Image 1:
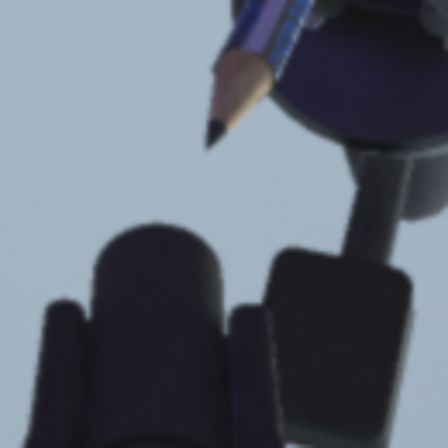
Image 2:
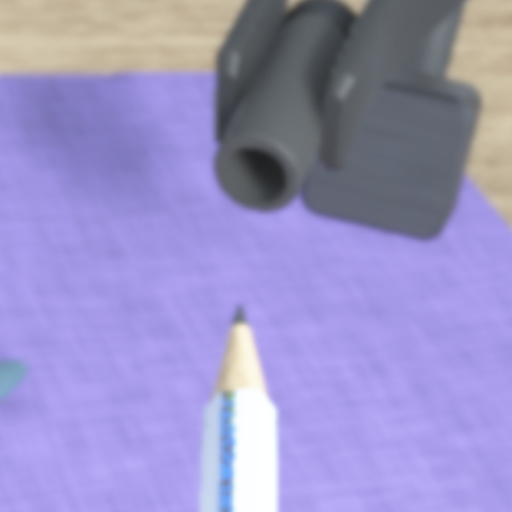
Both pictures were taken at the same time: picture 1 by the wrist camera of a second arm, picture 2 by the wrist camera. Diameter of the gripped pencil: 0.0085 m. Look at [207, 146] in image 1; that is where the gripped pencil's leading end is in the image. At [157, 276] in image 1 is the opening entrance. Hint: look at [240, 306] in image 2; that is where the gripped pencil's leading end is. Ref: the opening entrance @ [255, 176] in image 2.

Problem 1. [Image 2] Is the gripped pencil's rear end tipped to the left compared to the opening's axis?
no
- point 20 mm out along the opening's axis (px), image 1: [159, 172]
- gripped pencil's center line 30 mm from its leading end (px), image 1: [267, 26]
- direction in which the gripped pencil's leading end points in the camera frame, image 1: [-0.30, 0.45, -0.84]
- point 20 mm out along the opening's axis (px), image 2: [212, 267]
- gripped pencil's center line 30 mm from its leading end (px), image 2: [237, 500]
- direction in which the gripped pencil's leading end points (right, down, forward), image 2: [0.03, -0.85, 0.53]
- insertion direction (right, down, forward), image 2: [0.31, -0.76, 0.57]
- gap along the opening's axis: 25 mm
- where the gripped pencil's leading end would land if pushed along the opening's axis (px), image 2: [293, 186]
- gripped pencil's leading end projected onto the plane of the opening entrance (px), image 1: [213, 274]
